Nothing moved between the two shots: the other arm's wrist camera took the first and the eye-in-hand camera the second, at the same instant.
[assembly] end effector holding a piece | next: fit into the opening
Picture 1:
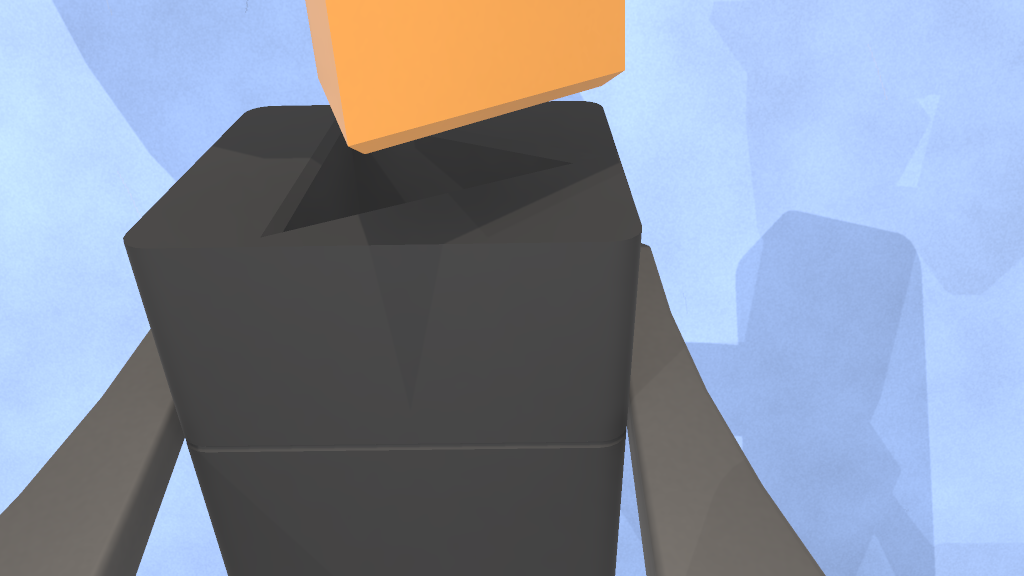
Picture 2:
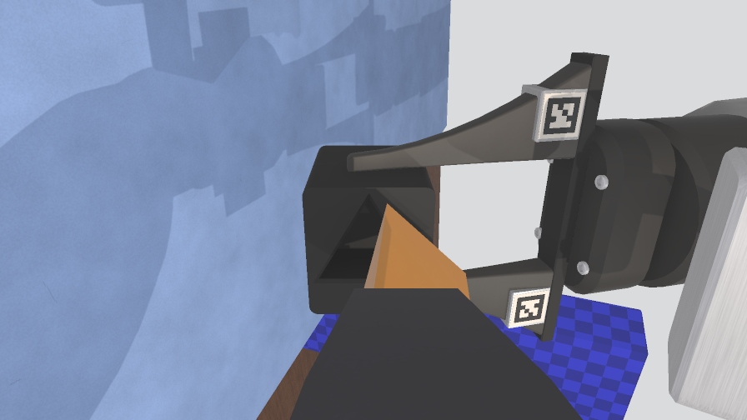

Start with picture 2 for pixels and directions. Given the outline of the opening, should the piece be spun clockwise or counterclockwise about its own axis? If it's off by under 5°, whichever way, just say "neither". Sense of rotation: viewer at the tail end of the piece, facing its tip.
clockwise
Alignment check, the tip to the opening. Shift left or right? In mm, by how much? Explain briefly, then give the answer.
Tip at (404, 256), opening at (369, 254)
Gap along the axis ≈ 9.0 mm
Pushed straight in, it lands at (402, 241)
Its miss has a component of 34.6 px right
Scale that way ≈ 3.19 px/mm
Offset = 34.6 / 3.19 = 10.8 mm
Final answer: 10.8 mm left
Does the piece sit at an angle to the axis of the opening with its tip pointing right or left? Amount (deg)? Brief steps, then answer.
Tip at (404, 256)
10 mm back along its center line: (403, 275)
If it were straight, that would be at (407, 274)
The difference has a component of 3.8 px left
At about 3.66 px/mm, that's 3.8 / 3.66 = 1.0 mm
Its tail end leans asin(1.0 / 10) = 6° that way, so its tip points right
Final answer: 6° right
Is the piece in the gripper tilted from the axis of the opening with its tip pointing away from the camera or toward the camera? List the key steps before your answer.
Tip at (404, 256)
10 mm back along its center line: (403, 275)
If it were straight, that would be at (407, 274)
The difference has a component of 1.2 px away from the camera
At about 3.13 px/mm, that's 1.2 / 3.13 = 0.4 mm
Its tail end leans asin(0.4 / 10) = 2° that way, so its tip points toward the camera
Final answer: toward
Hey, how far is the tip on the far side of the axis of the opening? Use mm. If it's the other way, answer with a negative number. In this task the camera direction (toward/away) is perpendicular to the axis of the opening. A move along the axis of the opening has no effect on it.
-4.0
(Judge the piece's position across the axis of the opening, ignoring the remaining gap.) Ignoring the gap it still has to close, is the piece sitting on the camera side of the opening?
Yes
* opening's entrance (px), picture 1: (406, 159)
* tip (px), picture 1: (436, 106)
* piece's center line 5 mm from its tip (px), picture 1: (430, 48)
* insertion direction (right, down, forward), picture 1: [0.02, 0.86, 0.51]
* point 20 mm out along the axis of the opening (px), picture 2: (368, 291)
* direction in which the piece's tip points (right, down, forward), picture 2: [0.10, -0.44, 0.89]
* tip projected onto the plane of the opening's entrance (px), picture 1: (442, 198)
